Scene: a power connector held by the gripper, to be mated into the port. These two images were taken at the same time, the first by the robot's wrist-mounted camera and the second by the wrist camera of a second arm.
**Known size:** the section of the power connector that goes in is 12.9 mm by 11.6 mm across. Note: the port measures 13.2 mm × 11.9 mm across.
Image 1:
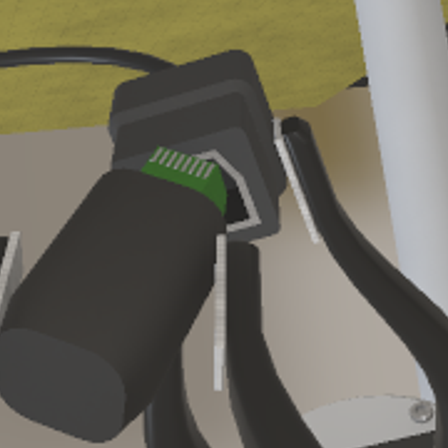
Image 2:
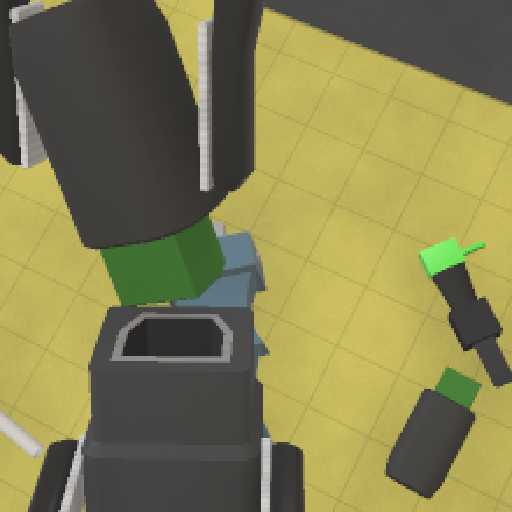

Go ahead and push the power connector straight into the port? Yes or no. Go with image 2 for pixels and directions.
No. Swing the power connector's back end 18° right and 5° towards the camera, pivoting on its tip. Turn it 26° counterclockwise, as seen from its back end. Move the power connector 0.9 mm left and 5.6 mm towards the camera. Then guide it straight in.
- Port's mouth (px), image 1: (196, 198)
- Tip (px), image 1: (184, 186)
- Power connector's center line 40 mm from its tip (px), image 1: (61, 380)
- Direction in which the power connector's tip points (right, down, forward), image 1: [0.35, -0.45, 0.82]
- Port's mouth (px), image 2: (175, 336)
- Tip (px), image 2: (180, 284)
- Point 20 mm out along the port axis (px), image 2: (172, 198)
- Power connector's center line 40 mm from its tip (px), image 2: (77, 9)
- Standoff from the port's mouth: 5.3 mm
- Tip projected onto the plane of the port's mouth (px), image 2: (181, 318)
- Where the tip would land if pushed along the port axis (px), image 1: (185, 167)

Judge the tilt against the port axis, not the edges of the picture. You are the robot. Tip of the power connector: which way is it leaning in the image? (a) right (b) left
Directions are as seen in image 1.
a

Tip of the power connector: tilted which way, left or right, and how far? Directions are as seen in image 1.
19° to the right
